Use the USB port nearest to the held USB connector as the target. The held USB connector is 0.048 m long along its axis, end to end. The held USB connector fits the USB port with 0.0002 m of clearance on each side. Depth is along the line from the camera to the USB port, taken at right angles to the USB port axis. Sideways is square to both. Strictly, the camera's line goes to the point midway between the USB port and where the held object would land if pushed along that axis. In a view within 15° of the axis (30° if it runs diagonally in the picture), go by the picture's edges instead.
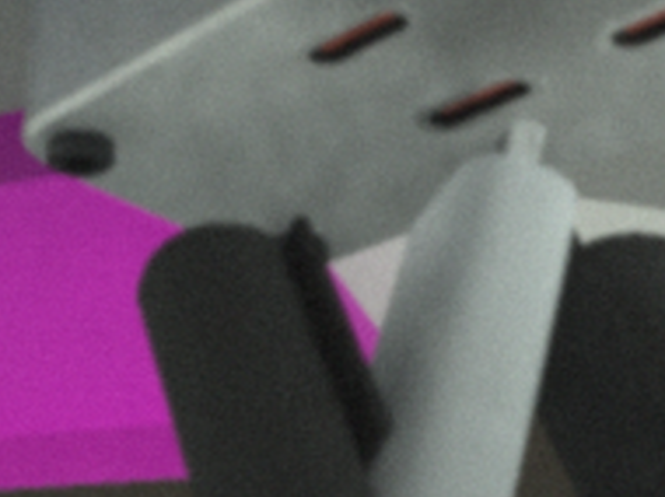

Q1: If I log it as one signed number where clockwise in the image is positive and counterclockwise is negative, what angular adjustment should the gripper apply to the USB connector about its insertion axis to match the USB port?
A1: 26°
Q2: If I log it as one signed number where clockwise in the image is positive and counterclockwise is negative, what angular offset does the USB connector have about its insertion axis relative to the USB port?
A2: -26°
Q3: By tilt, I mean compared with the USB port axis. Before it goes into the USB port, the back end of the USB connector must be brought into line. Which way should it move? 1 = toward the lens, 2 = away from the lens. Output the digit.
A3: 2
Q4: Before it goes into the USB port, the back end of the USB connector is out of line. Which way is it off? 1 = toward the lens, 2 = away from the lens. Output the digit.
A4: 1
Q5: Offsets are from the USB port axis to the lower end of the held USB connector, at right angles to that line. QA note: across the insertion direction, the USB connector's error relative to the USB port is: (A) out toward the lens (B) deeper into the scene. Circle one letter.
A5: A
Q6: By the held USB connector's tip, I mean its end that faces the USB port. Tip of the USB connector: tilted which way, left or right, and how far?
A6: 12° to the right
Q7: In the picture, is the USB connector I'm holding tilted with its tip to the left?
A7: No
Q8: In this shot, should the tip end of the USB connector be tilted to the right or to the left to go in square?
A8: It should be tilted to the left.
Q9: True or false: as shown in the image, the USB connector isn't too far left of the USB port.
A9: True
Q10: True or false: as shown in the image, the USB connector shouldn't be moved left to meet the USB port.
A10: False
